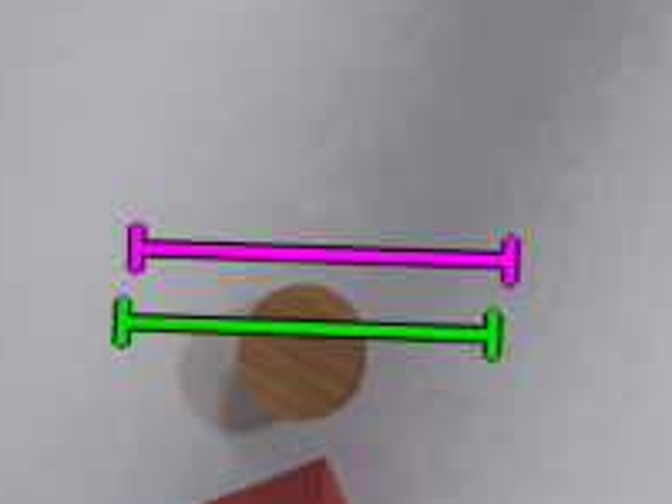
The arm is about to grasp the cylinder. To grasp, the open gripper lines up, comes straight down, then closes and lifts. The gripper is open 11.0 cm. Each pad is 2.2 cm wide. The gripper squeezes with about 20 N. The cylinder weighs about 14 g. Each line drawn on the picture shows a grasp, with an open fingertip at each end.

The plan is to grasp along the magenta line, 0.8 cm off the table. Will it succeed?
No.
